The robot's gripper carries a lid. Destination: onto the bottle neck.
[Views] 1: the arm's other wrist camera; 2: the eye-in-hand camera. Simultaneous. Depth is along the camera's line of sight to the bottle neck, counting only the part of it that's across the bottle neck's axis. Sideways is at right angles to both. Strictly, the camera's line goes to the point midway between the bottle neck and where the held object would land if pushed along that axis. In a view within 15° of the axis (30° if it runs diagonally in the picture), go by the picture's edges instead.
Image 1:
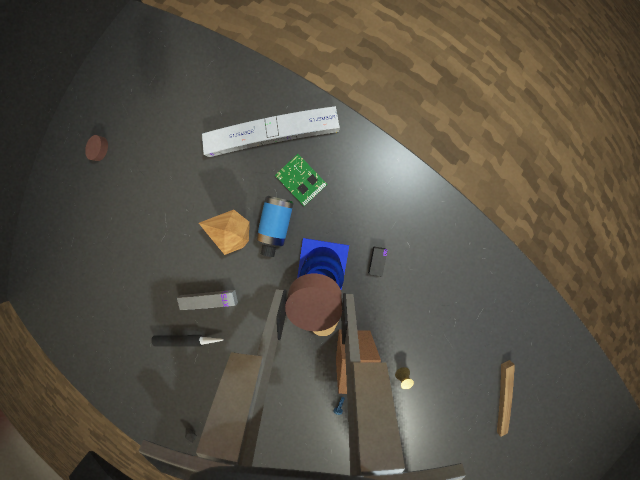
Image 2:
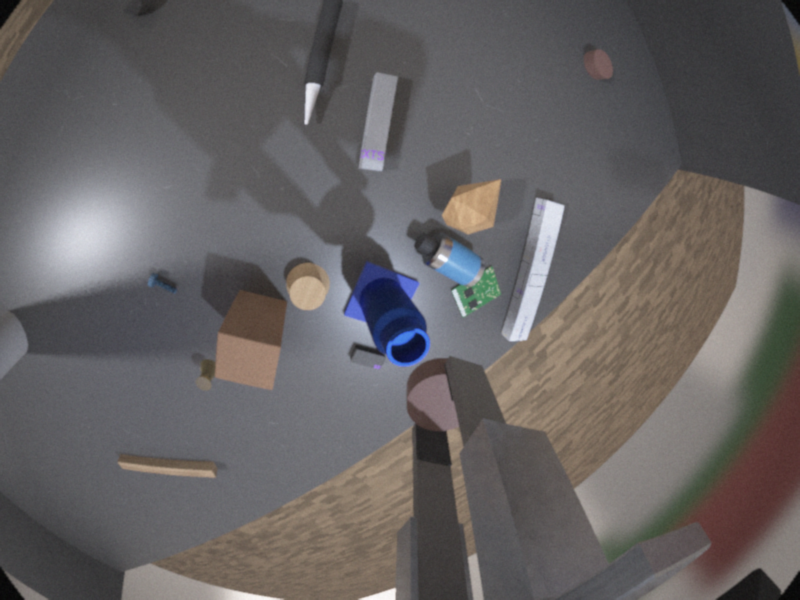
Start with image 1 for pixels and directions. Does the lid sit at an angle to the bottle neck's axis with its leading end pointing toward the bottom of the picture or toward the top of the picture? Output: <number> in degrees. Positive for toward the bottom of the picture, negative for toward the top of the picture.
-18
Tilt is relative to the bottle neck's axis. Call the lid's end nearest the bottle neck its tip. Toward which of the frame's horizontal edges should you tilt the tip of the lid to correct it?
Toward the bottom edge
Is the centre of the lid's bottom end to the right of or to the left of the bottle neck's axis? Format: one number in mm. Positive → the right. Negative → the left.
-3.6
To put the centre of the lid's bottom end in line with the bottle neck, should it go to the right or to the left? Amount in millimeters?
right, 3.6 mm
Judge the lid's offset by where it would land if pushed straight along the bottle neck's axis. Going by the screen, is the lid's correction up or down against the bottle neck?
The correction is down on the screen.
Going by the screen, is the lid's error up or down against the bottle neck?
The error is up on the screen.
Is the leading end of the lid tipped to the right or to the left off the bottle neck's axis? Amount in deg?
right, 1°
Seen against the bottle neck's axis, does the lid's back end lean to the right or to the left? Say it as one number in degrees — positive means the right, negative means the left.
-1
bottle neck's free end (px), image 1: [321, 283]
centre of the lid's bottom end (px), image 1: [314, 295]
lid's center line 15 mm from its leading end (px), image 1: [313, 310]
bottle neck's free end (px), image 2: [408, 348]
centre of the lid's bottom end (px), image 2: [440, 386]
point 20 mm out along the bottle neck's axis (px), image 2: [419, 366]
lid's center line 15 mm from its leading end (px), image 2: [442, 404]
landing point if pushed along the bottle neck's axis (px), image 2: [414, 343]
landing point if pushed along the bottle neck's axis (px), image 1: [316, 279]
